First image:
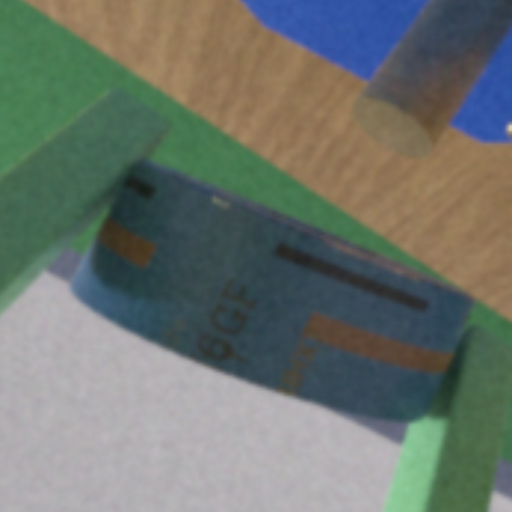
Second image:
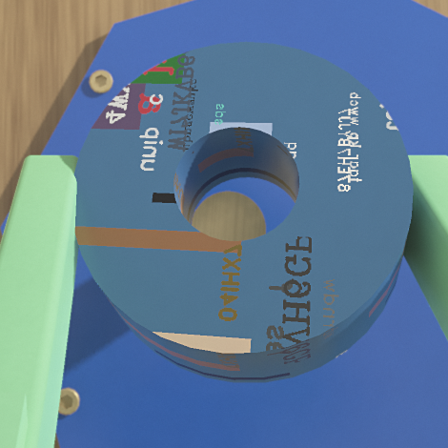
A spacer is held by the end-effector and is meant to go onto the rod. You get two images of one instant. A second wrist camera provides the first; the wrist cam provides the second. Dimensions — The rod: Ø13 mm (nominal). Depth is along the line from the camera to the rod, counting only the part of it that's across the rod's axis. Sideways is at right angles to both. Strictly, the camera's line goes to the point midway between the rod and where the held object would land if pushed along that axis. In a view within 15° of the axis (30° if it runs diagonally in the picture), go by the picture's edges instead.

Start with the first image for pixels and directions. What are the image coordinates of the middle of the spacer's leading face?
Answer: (316, 230)
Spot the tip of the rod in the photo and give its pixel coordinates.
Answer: (391, 128)
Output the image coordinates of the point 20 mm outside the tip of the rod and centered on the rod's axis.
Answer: (313, 242)
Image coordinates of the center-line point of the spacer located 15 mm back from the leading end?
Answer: (263, 339)
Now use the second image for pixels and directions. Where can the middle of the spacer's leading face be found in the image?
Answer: (245, 228)
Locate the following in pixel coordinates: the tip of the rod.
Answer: (228, 228)
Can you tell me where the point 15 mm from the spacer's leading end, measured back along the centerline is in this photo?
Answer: (236, 186)
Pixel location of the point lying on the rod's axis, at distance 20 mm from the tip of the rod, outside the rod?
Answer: (242, 220)
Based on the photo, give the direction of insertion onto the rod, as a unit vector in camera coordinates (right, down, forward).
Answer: [0.00, 0.20, 0.98]
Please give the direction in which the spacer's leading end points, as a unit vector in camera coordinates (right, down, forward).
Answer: [0.19, 0.51, 0.84]
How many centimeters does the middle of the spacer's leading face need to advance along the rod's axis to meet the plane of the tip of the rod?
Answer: 1.88 cm
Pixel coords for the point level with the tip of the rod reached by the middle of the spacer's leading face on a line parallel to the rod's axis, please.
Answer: (232, 234)
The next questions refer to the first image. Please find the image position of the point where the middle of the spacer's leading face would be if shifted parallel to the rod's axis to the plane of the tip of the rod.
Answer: (390, 124)
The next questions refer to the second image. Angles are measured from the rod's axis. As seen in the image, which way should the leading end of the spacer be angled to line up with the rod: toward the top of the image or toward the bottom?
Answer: top
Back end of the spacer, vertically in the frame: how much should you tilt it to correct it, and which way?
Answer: 19°, down
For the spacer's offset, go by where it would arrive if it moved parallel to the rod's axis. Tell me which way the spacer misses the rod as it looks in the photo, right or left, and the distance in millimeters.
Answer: Right, 0.6 millimeters
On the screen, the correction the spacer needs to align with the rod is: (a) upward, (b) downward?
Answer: (a) upward
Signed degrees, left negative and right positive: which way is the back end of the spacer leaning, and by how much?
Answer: -11°
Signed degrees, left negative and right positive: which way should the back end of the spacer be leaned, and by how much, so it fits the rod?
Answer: +11°
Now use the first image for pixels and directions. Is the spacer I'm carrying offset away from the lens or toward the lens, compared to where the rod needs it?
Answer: It's offset toward the lens.
